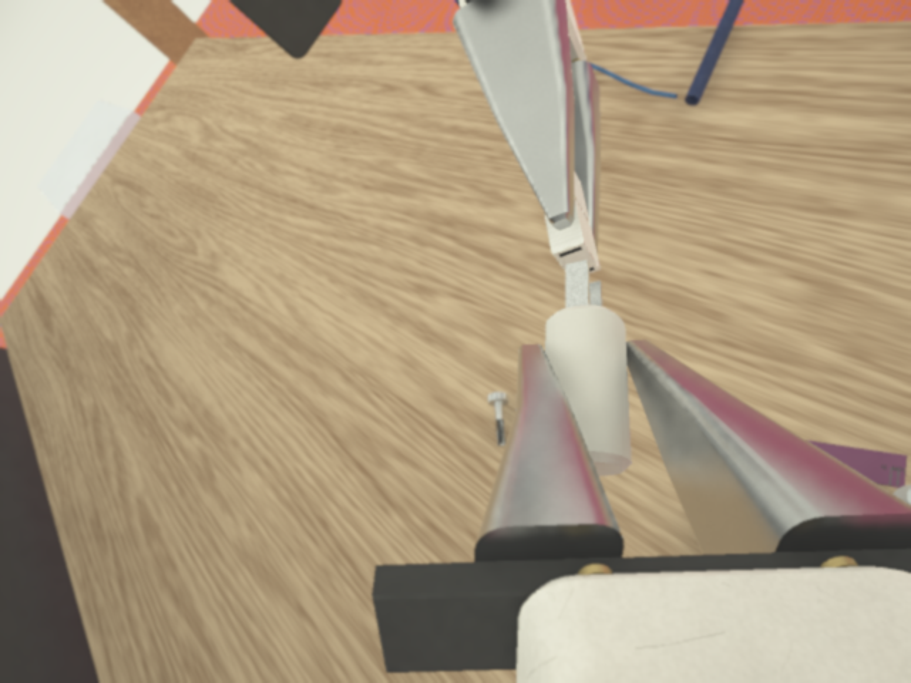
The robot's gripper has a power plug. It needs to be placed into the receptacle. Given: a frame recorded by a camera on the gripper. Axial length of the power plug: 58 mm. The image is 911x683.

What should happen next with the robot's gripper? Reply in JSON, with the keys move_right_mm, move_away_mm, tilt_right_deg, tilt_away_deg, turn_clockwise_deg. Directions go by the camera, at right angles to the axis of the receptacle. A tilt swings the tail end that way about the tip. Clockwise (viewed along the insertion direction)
{"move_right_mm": -1.4, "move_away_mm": 1.3, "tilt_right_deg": 9, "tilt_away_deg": 0, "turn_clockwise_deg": 1}
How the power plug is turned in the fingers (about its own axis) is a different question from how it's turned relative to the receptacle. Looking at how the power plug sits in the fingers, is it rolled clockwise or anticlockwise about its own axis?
Anticlockwise
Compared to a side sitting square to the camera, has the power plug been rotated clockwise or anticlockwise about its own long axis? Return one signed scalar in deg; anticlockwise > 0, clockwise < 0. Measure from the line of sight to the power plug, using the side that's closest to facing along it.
17
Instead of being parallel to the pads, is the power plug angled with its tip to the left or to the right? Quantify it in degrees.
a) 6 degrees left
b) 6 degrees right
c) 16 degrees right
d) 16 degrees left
b
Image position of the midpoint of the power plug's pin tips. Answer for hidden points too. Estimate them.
(584, 273)
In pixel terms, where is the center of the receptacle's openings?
(577, 262)
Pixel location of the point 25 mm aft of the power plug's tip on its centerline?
(585, 351)
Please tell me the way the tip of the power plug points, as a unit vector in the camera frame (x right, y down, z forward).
[0.08, -0.92, 0.38]
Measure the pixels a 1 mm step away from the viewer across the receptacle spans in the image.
1.8
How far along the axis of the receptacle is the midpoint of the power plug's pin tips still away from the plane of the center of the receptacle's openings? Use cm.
0.51 cm
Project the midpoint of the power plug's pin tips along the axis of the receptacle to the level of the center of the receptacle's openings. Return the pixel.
(581, 258)
